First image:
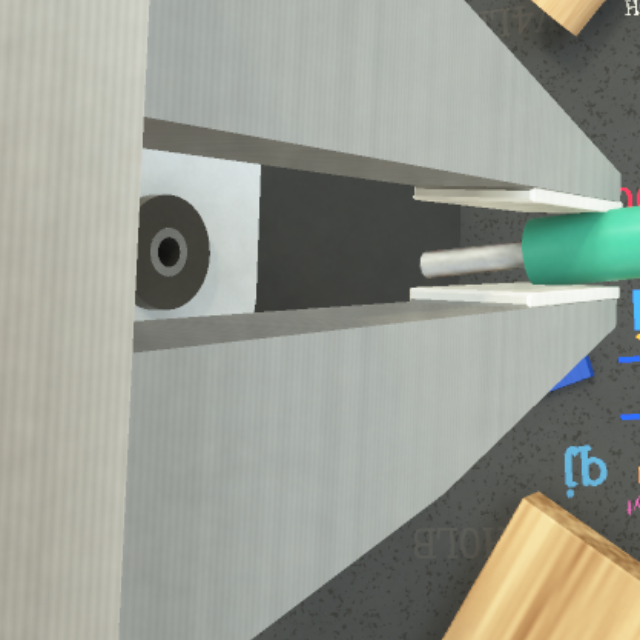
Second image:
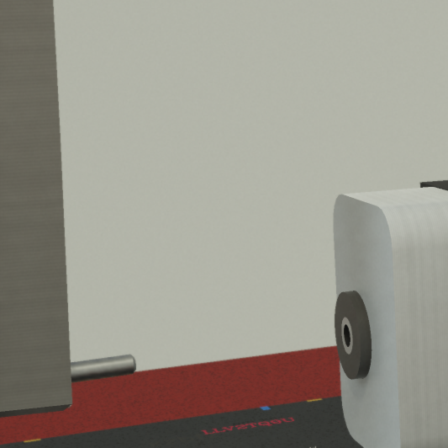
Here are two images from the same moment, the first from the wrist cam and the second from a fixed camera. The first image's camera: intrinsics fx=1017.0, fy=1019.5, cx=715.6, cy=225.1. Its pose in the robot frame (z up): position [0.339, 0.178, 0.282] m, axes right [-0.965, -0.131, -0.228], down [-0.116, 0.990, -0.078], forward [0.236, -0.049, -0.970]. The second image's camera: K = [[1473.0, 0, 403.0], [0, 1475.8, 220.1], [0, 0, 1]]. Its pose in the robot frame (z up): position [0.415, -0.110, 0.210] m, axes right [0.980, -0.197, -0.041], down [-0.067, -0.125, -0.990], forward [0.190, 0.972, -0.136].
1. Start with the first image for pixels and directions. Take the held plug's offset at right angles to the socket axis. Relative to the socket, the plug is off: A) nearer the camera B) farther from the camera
B

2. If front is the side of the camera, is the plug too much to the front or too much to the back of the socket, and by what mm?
Too much to the back, 1 mm.

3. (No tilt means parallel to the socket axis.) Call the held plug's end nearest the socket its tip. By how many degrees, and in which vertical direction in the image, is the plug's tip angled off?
5.1° down

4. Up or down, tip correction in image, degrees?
Up 5.1°

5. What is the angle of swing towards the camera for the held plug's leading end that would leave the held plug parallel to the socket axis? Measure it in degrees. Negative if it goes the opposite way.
-0.7

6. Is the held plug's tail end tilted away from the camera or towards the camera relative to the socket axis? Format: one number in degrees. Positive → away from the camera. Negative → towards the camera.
0.7
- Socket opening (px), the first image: x=169, y=252
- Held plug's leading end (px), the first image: x=423, y=265
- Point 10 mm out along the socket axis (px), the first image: x=223, y=251
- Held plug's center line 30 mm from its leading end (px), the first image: x=614, y=244
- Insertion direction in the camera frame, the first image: [-0.97, 0.02, 0.23]
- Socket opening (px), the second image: x=347, y=335
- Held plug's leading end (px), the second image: x=134, y=363
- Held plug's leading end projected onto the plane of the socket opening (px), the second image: x=344, y=339
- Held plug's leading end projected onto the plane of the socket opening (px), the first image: x=174, y=268

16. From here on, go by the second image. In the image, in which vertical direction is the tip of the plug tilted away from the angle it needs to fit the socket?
Up

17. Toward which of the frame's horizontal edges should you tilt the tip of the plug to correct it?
Toward the bottom edge

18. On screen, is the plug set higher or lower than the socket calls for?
lower

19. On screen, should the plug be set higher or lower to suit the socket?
higher
